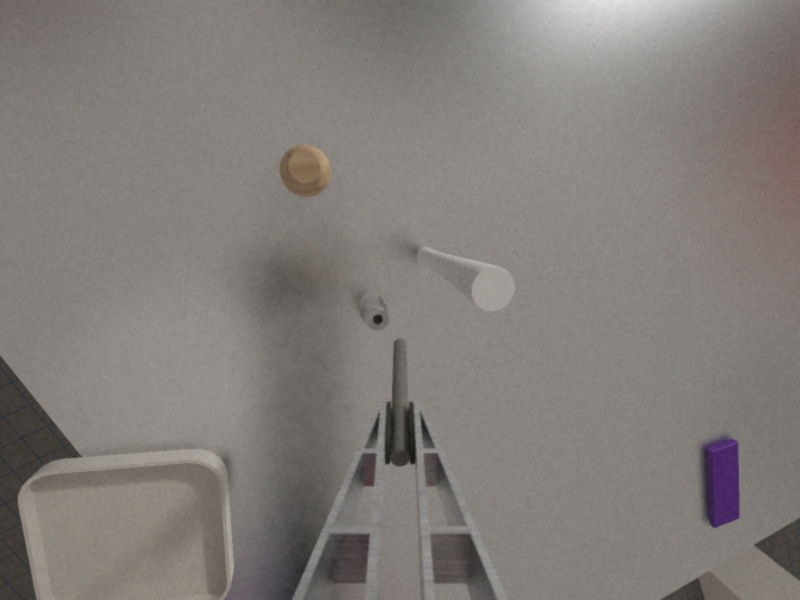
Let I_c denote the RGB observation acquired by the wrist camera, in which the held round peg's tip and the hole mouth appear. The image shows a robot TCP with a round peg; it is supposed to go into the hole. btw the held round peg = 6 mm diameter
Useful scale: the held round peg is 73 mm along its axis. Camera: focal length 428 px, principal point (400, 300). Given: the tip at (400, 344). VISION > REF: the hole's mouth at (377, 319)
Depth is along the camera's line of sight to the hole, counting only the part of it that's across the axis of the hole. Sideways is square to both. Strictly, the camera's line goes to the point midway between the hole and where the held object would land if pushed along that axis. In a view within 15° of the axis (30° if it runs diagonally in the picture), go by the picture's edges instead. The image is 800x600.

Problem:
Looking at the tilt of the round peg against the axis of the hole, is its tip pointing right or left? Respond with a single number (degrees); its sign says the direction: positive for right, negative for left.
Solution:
13.7

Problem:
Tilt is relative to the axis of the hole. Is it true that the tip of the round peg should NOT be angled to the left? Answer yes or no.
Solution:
no

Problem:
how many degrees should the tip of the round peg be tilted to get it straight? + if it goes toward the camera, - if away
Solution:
-2.0°

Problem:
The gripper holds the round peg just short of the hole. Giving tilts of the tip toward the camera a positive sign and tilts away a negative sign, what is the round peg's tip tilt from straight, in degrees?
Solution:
+2.0°

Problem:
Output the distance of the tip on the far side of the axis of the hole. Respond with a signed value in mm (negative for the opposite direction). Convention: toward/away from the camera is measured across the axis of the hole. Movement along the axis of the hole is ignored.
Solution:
-8

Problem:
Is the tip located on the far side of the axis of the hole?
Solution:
no

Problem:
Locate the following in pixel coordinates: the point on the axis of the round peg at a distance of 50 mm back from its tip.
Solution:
(400, 410)

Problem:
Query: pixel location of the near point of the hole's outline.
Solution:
(375, 315)

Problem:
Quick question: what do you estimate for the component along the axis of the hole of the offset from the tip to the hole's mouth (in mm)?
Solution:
73 mm

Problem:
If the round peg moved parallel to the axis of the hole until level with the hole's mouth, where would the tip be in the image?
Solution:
(377, 306)
